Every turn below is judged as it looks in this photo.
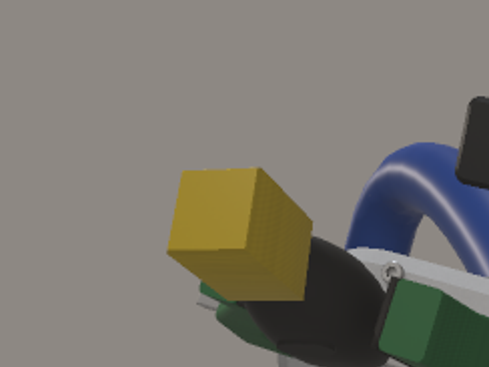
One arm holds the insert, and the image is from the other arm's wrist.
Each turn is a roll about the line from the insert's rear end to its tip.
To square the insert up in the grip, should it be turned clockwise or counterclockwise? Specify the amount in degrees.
clockwise, 16°
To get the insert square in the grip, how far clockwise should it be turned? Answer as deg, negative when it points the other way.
16
